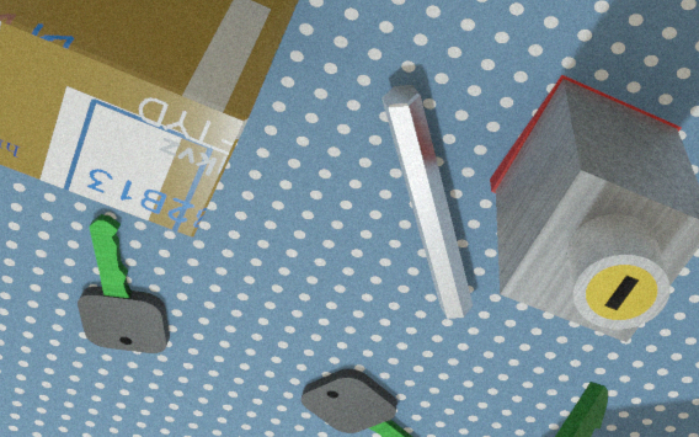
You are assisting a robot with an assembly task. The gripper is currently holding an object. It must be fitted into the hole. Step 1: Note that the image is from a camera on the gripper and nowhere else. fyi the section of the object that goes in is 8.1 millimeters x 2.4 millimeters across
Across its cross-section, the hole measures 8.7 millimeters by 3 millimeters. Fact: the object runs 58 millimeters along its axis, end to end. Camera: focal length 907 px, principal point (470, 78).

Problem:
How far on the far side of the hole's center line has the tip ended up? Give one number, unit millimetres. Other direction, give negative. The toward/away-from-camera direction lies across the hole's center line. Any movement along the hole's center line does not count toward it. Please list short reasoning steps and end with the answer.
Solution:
Tip at (601, 395), hole at (621, 292)
Gap along the axis ≈ 29.0 mm
Pushed straight in, it lands at (582, 279)
Its miss has a component of 20.1 px to the near side
Scale that way ≈ 3.97 px/mm
Offset = 20.1 / 3.97 = 5.1 mm
So: -5.1
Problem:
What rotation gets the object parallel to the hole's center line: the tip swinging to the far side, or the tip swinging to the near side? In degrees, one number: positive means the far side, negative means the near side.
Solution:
-20
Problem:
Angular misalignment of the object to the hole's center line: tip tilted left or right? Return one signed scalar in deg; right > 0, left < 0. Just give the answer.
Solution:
23
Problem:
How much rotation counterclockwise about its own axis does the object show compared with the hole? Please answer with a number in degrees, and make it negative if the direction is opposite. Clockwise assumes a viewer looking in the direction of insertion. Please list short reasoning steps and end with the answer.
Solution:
Across its tip, its midline runs from (594, 393) to (608, 397)
Matched to the hole, that would run from (595, 390) to (607, 400)
So it's rolled about 26° counterclockwise
So: 26
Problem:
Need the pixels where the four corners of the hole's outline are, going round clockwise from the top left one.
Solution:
(626, 274), (639, 279), (616, 310), (603, 305)
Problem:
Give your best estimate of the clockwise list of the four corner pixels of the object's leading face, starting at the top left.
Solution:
(594, 387), (608, 391), (607, 404), (593, 399)
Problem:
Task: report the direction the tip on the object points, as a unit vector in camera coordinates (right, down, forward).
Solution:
[0.44, -0.21, 0.87]
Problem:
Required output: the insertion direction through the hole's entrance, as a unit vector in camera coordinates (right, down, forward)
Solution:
[0.00, -0.47, 0.88]
